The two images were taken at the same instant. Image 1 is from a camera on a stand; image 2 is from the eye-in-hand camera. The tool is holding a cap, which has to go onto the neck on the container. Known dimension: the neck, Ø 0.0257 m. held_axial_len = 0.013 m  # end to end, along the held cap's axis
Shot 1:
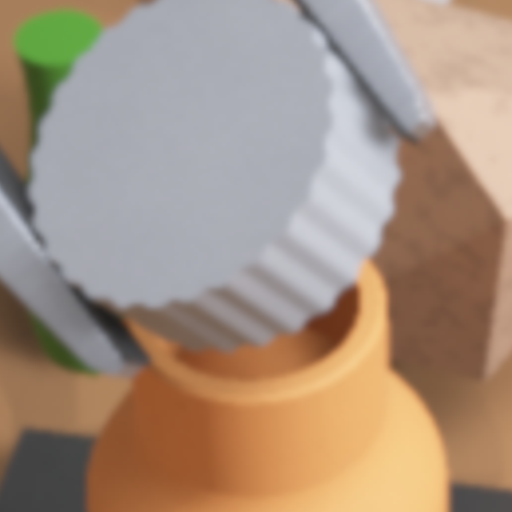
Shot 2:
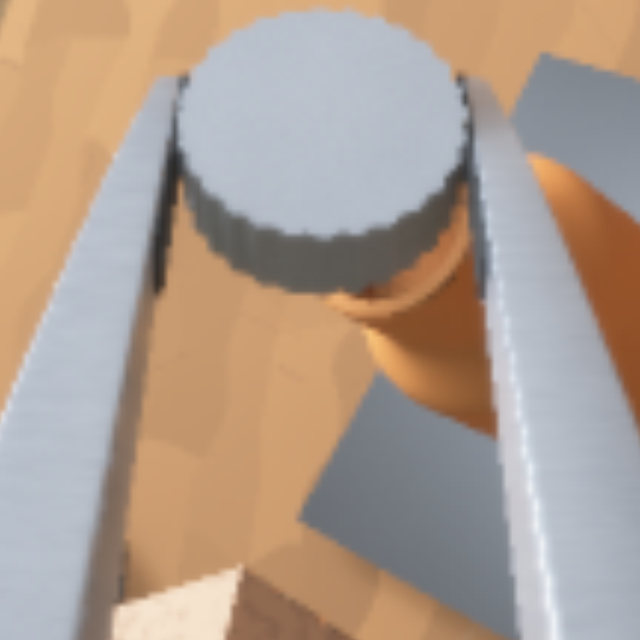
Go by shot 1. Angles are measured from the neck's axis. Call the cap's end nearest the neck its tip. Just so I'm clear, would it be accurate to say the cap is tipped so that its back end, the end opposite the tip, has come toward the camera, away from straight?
Yes
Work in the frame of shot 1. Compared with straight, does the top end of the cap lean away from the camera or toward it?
toward
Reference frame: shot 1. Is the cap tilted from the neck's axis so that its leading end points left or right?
right
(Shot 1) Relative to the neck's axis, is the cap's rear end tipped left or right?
left
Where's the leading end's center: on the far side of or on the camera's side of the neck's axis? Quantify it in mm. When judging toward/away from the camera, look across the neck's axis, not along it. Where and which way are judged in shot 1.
0 mm
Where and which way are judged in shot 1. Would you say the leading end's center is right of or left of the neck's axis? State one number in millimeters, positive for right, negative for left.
0
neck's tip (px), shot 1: [254, 303]
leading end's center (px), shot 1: [247, 192]
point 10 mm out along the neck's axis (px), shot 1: [249, 228]
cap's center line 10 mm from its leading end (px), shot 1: [192, 151]
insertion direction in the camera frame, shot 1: [0.02, 0.77, 0.64]
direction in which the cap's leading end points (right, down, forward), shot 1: [0.46, 0.40, 0.79]
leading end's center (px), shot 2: [321, 179]
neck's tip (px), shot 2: [387, 220]
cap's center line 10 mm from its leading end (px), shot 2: [322, 130]
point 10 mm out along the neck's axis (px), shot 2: [343, 192]
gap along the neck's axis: 15 mm
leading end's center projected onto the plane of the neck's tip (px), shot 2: [387, 221]
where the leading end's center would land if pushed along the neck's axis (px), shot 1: [254, 302]
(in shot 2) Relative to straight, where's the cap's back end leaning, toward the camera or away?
It's leaning toward the camera.
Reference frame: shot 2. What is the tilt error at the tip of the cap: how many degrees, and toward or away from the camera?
21° away from the camera
